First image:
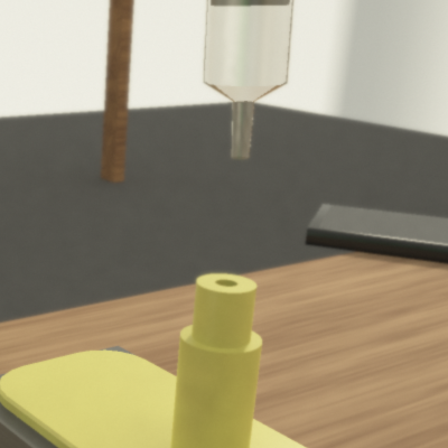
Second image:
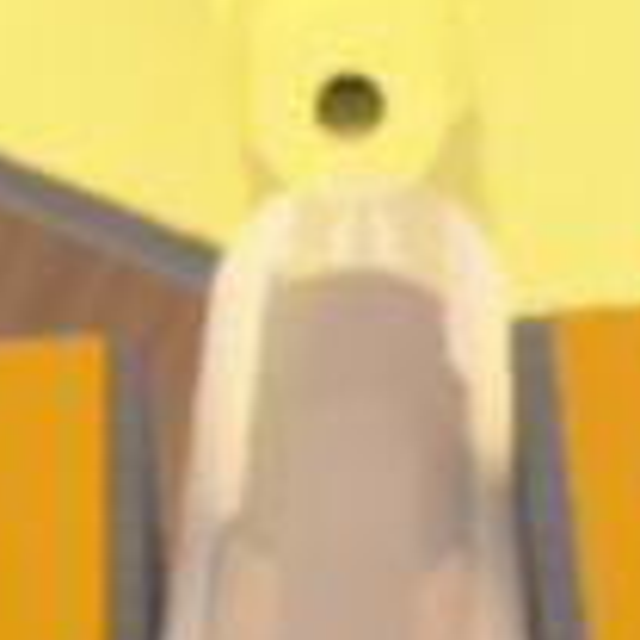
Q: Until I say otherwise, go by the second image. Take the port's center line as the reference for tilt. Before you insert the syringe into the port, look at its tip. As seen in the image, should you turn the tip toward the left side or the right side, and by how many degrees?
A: The left side, 2 degrees
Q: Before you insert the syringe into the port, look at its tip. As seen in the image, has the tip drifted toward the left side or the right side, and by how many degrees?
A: The right side, 2 degrees
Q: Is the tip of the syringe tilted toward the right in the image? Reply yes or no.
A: yes
